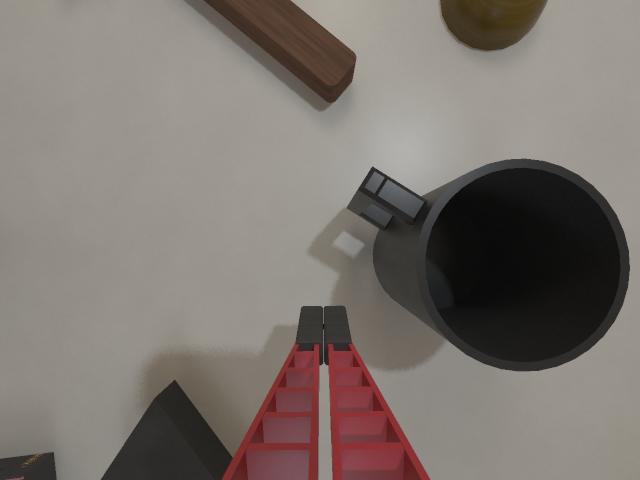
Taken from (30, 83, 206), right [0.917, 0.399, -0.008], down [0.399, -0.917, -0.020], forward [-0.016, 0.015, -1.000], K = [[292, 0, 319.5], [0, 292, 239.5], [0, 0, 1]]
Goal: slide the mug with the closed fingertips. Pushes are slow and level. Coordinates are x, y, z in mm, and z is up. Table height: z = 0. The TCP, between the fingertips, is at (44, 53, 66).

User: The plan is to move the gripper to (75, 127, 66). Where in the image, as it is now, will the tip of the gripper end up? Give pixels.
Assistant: (445, 200)

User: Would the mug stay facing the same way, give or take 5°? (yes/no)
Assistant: no

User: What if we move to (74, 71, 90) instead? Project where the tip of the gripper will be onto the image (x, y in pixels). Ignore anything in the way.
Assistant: (412, 318)

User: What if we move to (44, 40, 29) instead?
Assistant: (314, 320)

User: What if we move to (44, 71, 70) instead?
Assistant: (338, 282)

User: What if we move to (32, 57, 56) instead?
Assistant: (304, 294)
